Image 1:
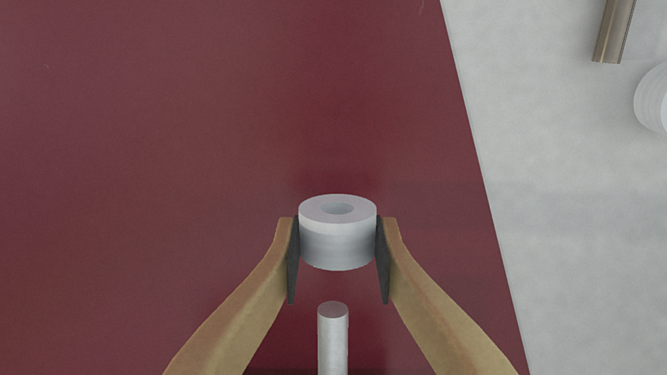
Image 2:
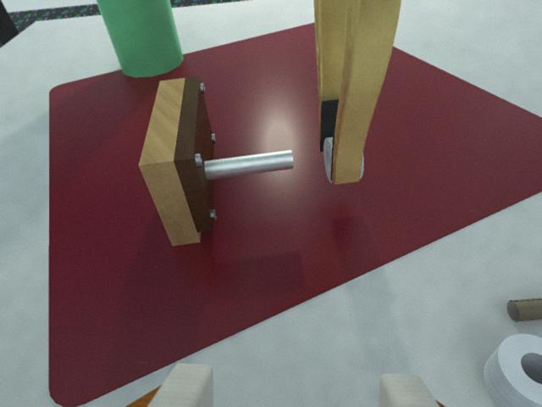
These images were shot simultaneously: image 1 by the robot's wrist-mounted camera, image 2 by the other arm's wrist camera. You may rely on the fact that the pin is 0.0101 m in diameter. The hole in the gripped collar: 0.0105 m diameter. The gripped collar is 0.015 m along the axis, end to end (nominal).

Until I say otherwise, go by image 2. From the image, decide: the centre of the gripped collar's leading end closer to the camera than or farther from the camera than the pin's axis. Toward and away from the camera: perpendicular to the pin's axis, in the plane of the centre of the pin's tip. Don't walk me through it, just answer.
Farther

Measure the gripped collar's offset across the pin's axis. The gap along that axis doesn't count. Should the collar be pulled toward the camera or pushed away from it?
pulled

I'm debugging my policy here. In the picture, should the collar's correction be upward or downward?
Upward

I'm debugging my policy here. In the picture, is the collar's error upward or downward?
Downward
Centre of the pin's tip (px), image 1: [332, 309]
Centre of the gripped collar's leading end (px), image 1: [337, 252]
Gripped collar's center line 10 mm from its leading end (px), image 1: [337, 223]
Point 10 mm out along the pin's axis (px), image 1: [332, 282]
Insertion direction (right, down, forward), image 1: [0.00, 0.94, 0.34]
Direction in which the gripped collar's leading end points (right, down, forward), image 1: [0.00, 0.94, 0.34]
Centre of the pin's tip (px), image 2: [291, 159]
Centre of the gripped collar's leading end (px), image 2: [328, 160]
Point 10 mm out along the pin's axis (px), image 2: [310, 156]
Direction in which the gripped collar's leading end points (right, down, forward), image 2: [-0.99, 0.13, -0.03]
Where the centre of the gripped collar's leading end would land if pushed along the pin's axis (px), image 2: [292, 165]
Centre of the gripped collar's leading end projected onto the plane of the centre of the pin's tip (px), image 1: [337, 304]
